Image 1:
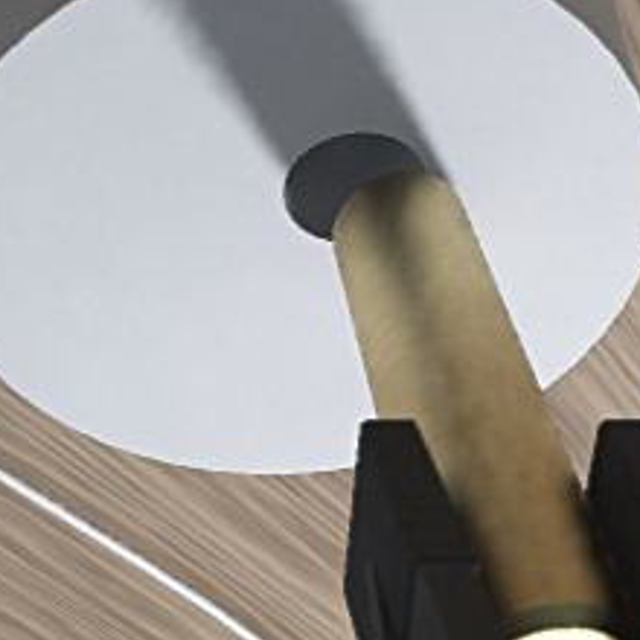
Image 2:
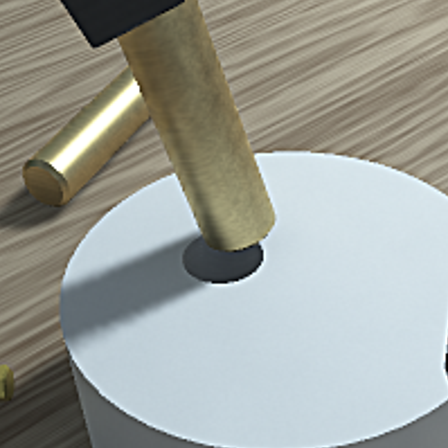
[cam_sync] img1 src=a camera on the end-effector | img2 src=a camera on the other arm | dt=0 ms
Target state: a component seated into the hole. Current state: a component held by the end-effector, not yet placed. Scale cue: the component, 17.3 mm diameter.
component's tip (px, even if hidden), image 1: (397, 226)
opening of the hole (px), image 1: (354, 190)
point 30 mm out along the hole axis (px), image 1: (369, 364)
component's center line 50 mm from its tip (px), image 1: (475, 459)
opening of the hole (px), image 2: (222, 256)
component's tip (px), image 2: (241, 232)
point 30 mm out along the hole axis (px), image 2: (212, 143)
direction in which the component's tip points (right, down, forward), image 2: [0.32, 0.72, 0.62]
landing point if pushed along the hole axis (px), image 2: (242, 238)
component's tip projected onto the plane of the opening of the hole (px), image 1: (396, 216)
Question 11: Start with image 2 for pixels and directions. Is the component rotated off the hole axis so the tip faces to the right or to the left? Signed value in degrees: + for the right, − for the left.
14.6
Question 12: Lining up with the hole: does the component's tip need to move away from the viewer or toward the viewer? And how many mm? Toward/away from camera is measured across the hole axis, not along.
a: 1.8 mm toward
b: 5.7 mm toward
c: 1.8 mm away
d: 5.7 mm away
b
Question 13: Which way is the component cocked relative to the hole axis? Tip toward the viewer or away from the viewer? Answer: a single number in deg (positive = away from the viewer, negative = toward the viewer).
-4.1
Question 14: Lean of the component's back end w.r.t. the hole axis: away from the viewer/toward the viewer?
away
